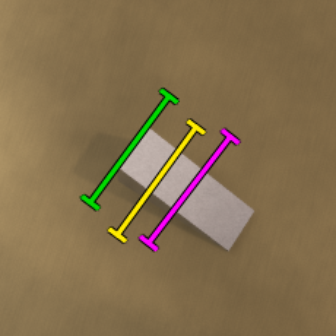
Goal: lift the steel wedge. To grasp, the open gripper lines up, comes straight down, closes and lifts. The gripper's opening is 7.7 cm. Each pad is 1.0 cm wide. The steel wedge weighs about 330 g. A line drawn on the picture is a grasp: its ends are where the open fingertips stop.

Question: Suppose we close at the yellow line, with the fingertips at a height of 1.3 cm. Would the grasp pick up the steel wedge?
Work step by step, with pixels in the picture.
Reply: Open fingertips: (117, 234) and (196, 127)
Way in: clear.
The fingers overlap it by 1.7 cm from their tips.
Width at the pads: 2.7 cm
Once gripped, the pads press on it head-on.
Weight: about 330 g
Center of mass: (170, 181), 0.7 cm horizontally from the middle of where it's gripped
The pads can hold that.
Answer: Yes.
